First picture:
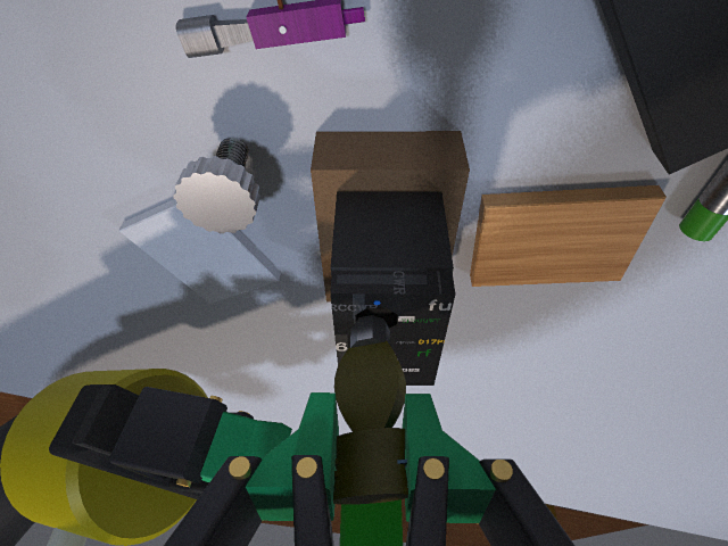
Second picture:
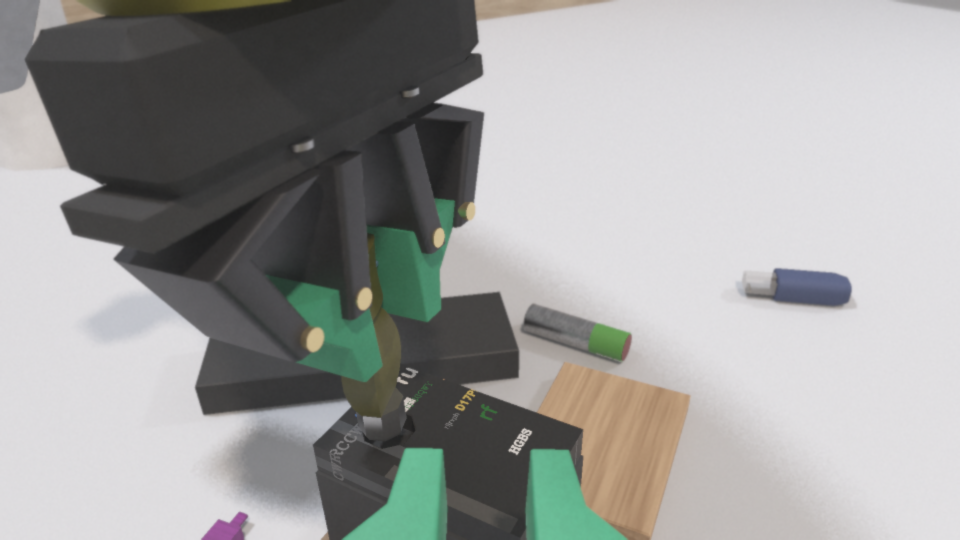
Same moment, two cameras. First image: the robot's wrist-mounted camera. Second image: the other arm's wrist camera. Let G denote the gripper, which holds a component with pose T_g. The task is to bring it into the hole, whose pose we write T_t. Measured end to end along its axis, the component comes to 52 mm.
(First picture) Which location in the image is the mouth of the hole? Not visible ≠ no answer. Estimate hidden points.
(376, 320)

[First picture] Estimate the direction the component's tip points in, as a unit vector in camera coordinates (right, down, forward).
[0.01, -0.73, 0.68]

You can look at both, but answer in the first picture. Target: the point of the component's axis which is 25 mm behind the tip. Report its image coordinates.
(370, 396)

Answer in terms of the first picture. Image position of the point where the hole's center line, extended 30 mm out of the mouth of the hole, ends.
(377, 408)

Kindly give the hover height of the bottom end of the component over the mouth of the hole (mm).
2.0

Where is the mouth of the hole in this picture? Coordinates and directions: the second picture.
(388, 427)

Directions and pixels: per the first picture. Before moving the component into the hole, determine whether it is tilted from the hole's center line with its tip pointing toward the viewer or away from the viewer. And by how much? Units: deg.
2 degrees away

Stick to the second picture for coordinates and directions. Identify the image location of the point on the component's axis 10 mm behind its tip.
(378, 397)

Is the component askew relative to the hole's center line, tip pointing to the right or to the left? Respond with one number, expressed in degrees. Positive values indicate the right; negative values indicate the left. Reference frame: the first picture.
0

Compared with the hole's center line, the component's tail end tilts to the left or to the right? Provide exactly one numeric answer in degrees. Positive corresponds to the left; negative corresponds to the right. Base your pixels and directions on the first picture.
0

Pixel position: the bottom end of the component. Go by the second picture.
(383, 427)

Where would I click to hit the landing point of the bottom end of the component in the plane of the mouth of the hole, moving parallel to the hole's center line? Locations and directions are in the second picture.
(384, 432)

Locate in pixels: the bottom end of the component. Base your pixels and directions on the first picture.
(370, 325)

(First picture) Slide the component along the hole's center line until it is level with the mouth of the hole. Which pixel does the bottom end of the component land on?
(370, 320)
